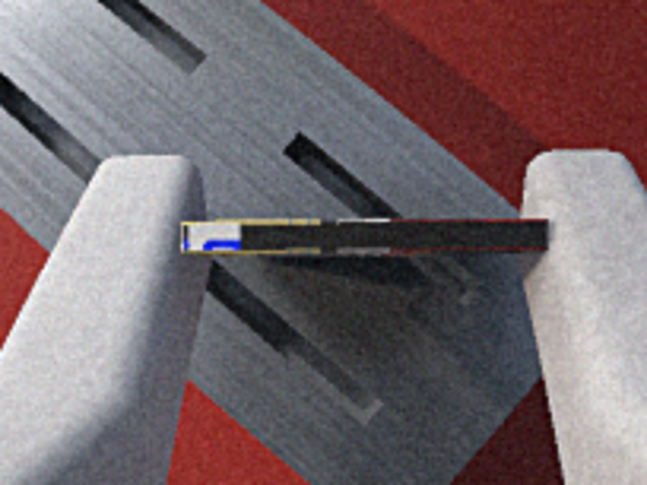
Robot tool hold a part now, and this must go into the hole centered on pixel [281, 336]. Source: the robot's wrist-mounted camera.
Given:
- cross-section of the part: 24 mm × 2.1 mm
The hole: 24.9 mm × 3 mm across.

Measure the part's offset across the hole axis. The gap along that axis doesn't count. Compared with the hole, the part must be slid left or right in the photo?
Left

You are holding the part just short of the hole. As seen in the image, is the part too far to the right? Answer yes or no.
Yes

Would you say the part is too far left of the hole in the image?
No

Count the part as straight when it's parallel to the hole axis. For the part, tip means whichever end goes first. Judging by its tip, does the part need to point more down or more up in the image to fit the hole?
down

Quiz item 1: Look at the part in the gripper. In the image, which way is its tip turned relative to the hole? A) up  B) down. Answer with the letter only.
A

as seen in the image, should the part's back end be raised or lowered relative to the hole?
it should be raised.

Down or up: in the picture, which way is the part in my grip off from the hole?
up

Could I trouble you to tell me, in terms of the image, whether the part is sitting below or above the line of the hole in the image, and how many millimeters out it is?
Above, 9.1 mm

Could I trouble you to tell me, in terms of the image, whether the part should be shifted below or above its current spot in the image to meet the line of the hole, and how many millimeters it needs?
Below, 9.1 mm

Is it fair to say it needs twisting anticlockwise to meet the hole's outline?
No

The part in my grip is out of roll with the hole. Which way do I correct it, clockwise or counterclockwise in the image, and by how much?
Clockwise, by 41°.

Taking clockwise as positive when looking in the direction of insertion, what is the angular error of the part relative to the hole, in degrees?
-41°
